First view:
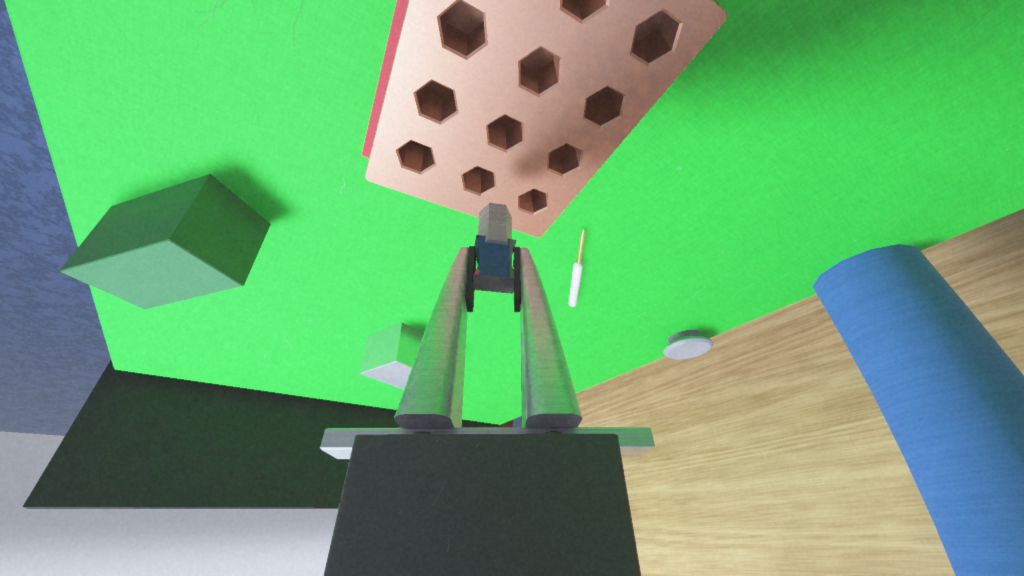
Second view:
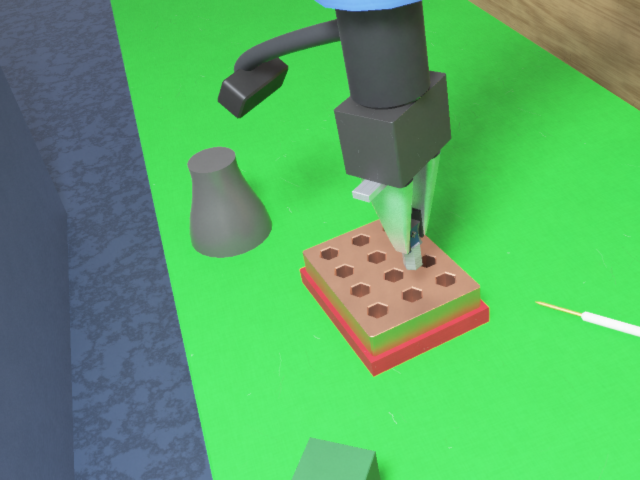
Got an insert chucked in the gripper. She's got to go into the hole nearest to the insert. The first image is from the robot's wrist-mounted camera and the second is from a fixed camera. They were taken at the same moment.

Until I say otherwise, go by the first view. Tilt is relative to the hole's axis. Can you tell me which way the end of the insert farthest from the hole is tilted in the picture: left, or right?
Left

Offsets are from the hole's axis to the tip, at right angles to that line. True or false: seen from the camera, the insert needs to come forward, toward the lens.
False

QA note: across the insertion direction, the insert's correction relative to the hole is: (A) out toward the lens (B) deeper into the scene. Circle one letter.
B

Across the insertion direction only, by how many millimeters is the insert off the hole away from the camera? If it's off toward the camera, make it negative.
-2.2 mm

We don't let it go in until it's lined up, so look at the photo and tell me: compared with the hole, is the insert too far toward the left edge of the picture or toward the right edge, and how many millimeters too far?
Toward the right edge, 7.6 mm

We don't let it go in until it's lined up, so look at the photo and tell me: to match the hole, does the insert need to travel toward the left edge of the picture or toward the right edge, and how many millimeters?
Toward the left edge, 7.6 mm

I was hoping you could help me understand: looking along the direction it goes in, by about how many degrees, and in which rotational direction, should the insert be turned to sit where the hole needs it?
17° clockwise
